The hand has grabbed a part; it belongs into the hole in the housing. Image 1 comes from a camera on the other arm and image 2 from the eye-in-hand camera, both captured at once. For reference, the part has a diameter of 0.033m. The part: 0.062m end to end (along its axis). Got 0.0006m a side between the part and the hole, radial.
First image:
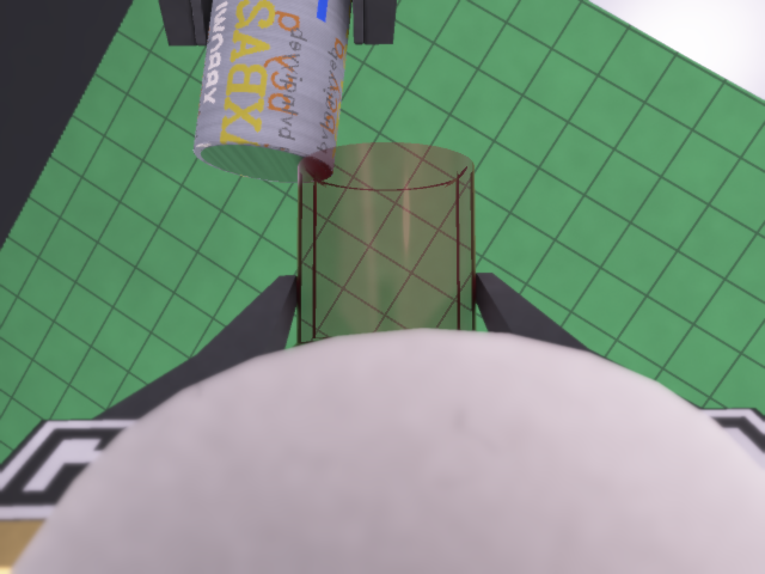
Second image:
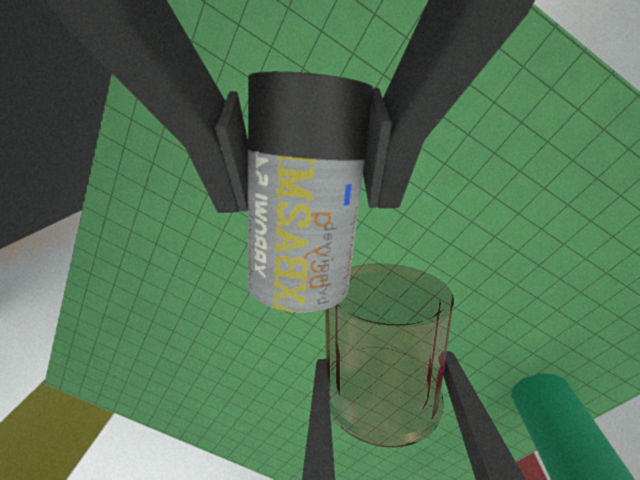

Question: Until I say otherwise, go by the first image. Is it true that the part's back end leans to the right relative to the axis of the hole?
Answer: Yes
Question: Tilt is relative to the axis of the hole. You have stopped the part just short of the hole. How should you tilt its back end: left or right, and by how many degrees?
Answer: Left, 6°
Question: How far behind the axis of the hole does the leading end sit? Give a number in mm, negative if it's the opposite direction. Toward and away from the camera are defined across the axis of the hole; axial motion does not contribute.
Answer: 4.8
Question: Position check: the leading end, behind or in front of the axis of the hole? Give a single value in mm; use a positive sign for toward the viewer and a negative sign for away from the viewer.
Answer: -4.8
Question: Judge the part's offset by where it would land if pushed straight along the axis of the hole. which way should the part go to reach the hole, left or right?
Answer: right
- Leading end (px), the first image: [264, 165]
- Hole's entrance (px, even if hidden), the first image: [386, 170]
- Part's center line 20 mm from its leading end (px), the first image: [274, 85]
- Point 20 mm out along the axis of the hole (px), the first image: [385, 88]
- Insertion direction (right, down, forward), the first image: [0.00, 1.00, -0.07]
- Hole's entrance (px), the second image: [386, 289]
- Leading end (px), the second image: [298, 285]
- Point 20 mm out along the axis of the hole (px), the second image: [389, 232]
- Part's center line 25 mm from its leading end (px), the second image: [303, 212]
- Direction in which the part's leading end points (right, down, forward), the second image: [-0.08, 0.94, 0.34]
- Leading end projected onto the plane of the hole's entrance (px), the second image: [298, 289]
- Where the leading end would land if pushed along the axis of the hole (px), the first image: [264, 172]
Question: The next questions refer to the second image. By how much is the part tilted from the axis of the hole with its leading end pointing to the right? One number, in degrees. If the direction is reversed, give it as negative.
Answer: -6
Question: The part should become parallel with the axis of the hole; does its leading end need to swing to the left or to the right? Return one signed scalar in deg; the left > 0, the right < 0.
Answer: -6
